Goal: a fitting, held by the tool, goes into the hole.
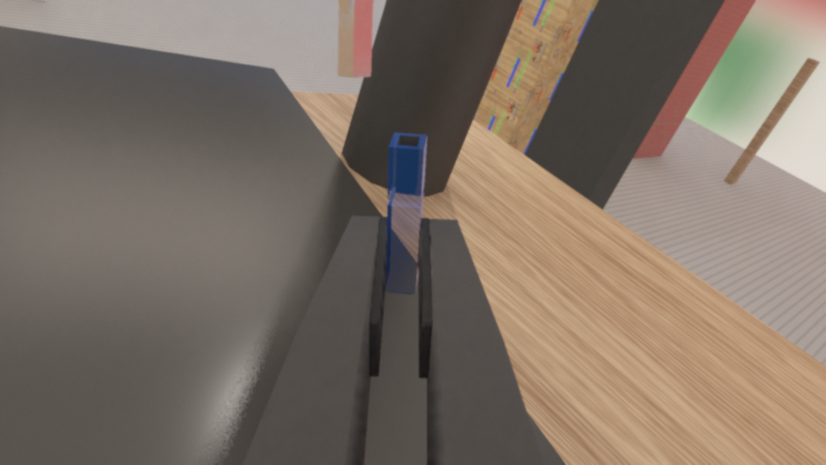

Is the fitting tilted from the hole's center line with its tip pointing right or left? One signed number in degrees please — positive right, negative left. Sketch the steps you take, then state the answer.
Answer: Tip at [354, 76]
10 mm back along its center line: [355, 8]
If it were straight, that would be at [354, 8]
The difference has a component of 1.0 px right
At about 6.7 px/mm, that's 1.0 / 6.7 = 0.1 mm
Its tail end leans asin(0.1 / 10) = 1° that way, so its tip points left
Answer: -1
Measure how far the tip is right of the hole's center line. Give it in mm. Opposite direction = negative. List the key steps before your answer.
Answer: Tip at [354, 76], hole at [408, 140]
Gap along the axis ≈ 12.4 mm
Pushed straight in, it lands at [354, 150]
Its miss has a component of 53.6 px left
Scale that way ≈ 5.83 px/mm
Offset = 53.6 / 5.83 = 9.2 mm
Answer: -9.2
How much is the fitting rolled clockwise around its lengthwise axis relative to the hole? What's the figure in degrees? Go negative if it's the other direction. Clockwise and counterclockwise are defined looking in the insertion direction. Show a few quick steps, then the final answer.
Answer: Across its tip, its midline runs from [347, 75] to [362, 77]
Matched to the hole, that would run from [345, 75] to [363, 77]
So it's rolled about 28° clockwise
Answer: 28
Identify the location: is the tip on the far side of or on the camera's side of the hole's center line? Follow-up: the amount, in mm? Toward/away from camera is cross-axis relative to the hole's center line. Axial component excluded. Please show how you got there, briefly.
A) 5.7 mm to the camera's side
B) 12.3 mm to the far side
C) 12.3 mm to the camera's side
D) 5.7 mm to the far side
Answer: Tip at [354, 76], hole at [408, 140]
Gap along the axis ≈ 12.4 mm
Pushed straight in, it lands at [354, 150]
Its miss has a component of 11.8 px towards the camera
Scale that way ≈ 2.08 px/mm
Offset = 11.8 / 2.08 = 5.7 mm
Answer: A
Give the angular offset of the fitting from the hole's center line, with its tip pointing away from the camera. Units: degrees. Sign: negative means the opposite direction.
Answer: -10
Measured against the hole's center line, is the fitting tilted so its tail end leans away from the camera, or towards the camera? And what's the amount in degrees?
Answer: Away, 10°
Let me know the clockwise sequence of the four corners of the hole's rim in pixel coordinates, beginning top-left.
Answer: [400, 135], [420, 136], [417, 146], [396, 145]
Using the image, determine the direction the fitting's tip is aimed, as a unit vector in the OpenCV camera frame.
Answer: [-0.05, 0.94, 0.32]
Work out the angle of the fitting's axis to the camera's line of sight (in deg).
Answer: 86°
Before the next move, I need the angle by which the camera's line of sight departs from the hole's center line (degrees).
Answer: 70°
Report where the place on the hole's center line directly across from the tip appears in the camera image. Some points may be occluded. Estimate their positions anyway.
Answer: [411, 69]
